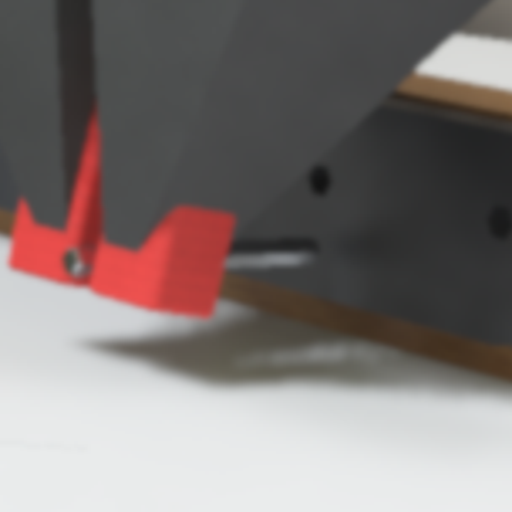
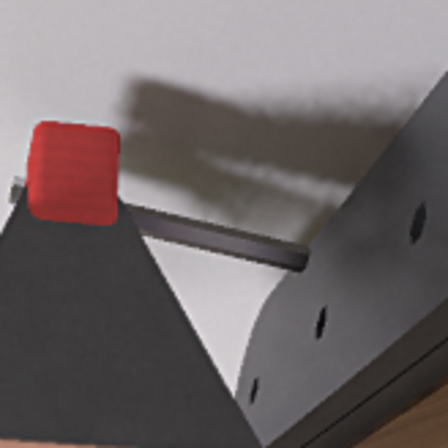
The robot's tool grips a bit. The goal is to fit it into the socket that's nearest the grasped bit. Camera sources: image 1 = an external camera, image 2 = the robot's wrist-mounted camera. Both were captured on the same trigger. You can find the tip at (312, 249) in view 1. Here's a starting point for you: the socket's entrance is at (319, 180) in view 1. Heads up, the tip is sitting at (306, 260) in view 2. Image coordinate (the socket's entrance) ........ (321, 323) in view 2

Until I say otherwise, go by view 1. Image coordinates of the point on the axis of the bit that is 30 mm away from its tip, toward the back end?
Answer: (91, 260)
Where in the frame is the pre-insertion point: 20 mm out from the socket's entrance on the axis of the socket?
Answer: (179, 183)
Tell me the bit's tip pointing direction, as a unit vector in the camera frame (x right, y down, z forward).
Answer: [0.56, -0.02, 0.83]
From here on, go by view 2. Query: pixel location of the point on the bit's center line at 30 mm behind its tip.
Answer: (36, 195)
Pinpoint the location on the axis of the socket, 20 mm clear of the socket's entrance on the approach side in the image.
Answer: (137, 279)
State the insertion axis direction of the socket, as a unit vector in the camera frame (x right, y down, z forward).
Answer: [0.97, 0.24, 0.08]
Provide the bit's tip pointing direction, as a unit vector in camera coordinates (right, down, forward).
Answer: [0.97, 0.24, 0.08]
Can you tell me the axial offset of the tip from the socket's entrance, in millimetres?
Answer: 2.1 mm
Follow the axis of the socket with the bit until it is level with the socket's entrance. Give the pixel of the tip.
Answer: (324, 264)
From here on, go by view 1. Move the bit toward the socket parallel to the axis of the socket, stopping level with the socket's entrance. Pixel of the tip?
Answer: (325, 249)
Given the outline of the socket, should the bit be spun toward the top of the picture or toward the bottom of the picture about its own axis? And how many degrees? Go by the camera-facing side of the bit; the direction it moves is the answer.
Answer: Can't tell exactly from this view: probably between 26 degrees up and 12 degrees down. I'd look again from closer, or from another side.
